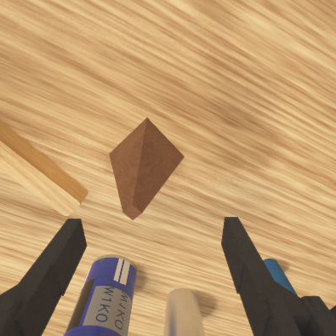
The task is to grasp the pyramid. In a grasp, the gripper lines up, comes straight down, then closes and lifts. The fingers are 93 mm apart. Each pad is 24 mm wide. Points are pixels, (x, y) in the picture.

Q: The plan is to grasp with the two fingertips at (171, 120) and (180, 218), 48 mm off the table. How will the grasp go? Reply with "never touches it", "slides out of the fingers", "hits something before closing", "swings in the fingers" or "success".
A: slides out of the fingers
